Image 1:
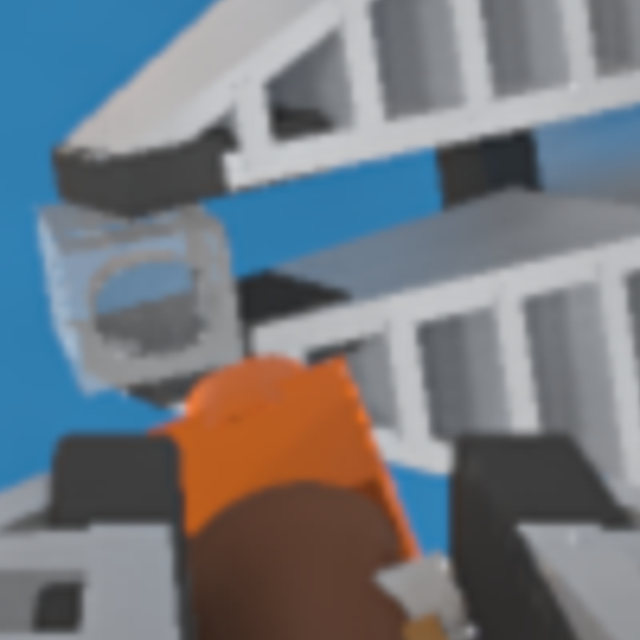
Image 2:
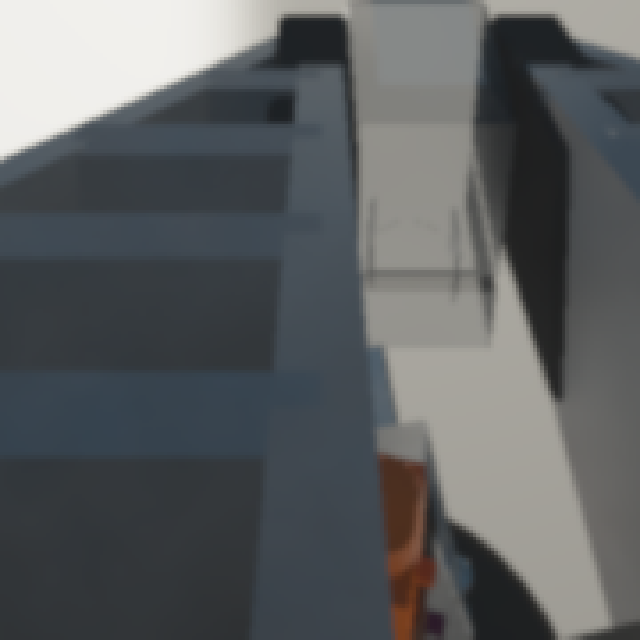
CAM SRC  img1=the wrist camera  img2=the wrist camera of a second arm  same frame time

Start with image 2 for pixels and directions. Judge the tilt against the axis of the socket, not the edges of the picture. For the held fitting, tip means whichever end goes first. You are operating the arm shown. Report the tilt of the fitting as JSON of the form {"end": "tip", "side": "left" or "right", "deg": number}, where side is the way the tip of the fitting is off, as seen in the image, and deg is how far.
{"end": "tip", "side": "left", "deg": 1.6}
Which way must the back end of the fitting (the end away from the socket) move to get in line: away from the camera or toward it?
Toward it
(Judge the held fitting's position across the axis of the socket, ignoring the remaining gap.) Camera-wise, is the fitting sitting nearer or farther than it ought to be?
nearer
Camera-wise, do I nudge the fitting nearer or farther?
farther
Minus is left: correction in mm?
0.9 mm
